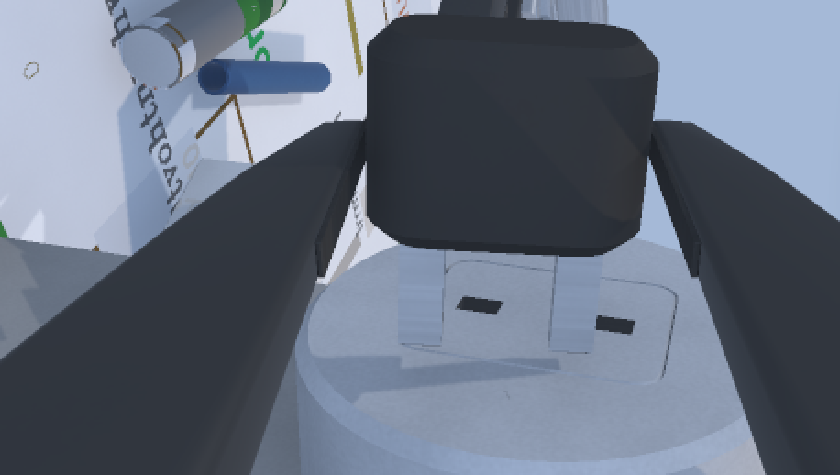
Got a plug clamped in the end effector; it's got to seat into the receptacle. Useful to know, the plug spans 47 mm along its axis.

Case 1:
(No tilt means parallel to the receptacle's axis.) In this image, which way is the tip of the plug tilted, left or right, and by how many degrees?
Left, 2 degrees

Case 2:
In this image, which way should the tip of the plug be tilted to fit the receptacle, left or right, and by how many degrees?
Right, 2 degrees

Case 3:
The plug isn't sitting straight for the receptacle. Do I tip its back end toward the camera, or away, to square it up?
Away

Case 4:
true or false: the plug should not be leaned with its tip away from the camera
true

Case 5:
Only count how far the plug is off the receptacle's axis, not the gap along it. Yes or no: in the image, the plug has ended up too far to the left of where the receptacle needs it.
Yes

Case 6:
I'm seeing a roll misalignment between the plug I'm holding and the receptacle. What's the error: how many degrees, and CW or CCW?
15° CCW

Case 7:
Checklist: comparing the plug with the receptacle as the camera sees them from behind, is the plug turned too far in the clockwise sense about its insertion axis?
No

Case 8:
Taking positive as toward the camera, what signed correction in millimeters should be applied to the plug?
-15 mm
